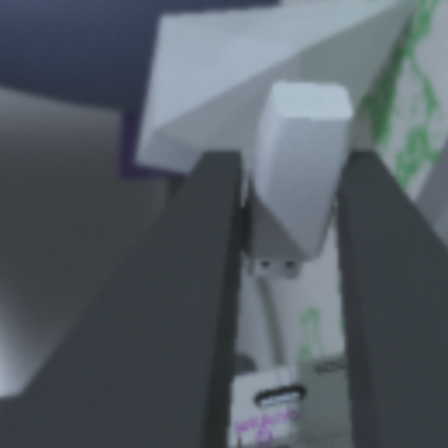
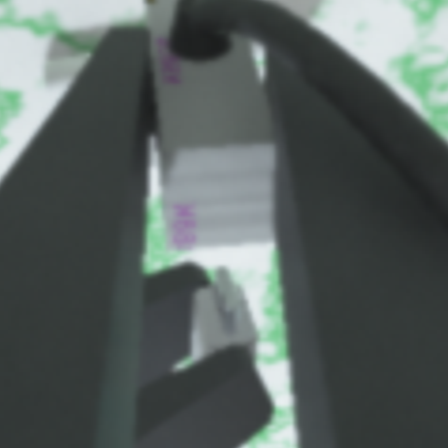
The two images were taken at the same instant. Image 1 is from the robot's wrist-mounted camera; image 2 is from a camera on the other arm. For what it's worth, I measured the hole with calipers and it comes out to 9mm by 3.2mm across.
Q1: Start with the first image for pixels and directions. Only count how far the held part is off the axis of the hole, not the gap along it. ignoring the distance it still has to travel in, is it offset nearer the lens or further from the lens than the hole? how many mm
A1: further from the lens, 3.9 mm
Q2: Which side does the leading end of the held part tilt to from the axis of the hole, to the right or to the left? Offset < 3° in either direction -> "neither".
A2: Left
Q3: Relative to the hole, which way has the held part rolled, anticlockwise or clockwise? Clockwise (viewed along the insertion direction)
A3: Clockwise
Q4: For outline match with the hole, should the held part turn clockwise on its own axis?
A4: No
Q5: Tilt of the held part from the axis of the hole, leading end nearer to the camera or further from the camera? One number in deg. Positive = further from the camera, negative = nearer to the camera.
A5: -2
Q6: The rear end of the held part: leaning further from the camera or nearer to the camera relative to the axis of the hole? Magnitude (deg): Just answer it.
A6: Further, 2°
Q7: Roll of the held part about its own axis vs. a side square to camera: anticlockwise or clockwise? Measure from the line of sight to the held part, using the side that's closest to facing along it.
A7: Anticlockwise
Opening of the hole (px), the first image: [279, 395]
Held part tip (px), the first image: [273, 272]
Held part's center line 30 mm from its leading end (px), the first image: [307, 118]
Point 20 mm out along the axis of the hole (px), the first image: [278, 323]
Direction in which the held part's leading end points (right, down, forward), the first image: [-0.13, 0.75, 0.65]
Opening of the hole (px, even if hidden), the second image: [200, 144]
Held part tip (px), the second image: [227, 287]
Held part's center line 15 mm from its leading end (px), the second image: [224, 342]
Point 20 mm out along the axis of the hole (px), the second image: [201, 254]
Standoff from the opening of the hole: 27.4 mm
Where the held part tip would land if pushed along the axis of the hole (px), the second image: [229, 140]
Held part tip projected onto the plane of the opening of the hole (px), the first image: [276, 375]
